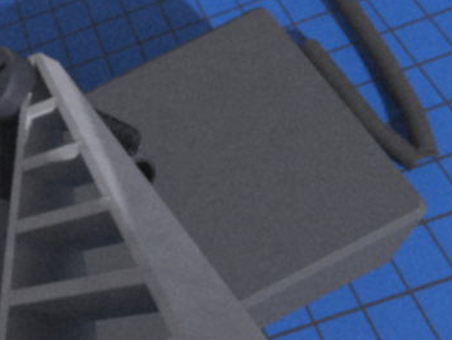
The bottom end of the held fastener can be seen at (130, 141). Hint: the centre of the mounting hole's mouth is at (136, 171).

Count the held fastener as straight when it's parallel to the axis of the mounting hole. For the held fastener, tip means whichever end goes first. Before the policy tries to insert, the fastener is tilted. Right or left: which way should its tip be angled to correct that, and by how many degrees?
Left, 27 degrees
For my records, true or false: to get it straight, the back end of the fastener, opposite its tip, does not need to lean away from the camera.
True
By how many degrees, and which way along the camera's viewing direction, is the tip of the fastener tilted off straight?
8° toward the camera
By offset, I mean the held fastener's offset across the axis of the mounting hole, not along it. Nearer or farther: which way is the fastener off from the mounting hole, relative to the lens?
Nearer
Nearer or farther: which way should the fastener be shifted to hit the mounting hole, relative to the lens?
Farther
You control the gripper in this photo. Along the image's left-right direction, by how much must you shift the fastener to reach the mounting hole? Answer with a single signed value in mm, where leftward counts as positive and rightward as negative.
+1.2 mm
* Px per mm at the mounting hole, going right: 4.3
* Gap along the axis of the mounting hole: 23.4 mm
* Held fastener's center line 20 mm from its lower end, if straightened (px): (116, 103)
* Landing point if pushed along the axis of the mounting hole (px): (144, 177)
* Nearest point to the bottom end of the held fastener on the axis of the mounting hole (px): (121, 135)
